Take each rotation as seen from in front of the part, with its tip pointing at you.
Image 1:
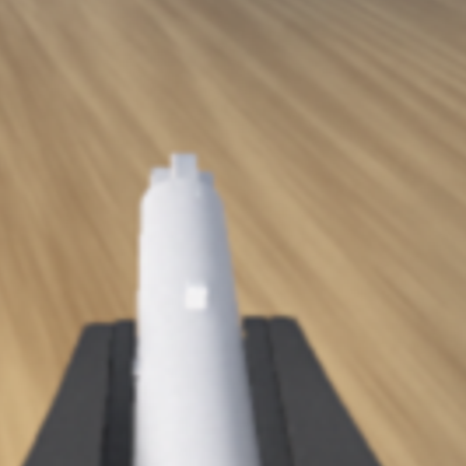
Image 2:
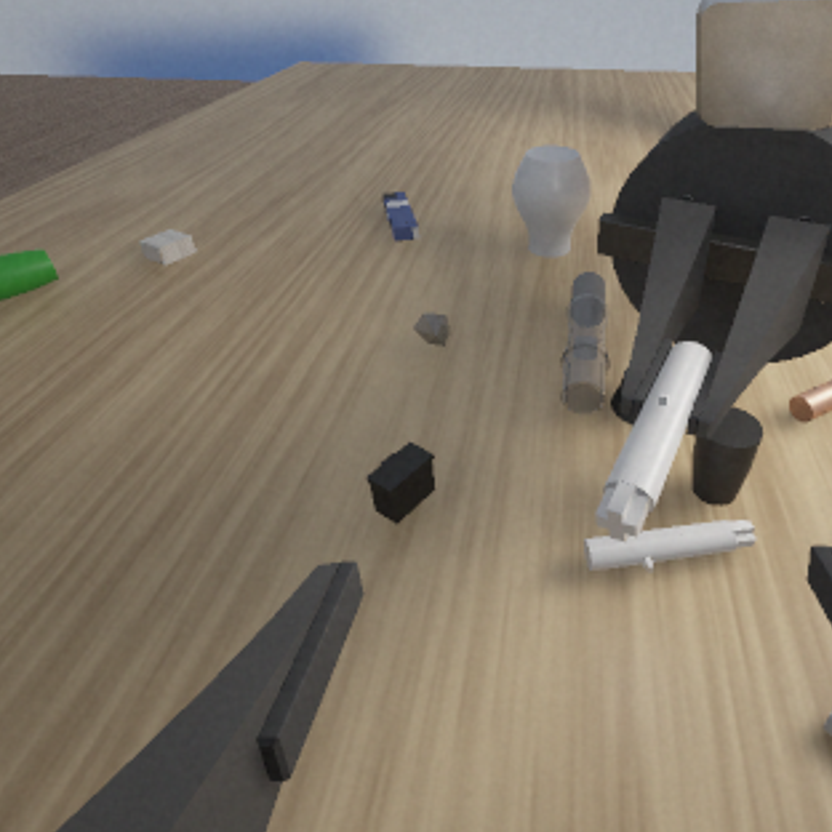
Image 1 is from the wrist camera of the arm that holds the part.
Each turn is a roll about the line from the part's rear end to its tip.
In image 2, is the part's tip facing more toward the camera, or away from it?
toward

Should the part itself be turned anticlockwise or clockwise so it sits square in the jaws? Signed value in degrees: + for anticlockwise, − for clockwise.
-8.4

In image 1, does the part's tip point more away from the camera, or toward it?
away
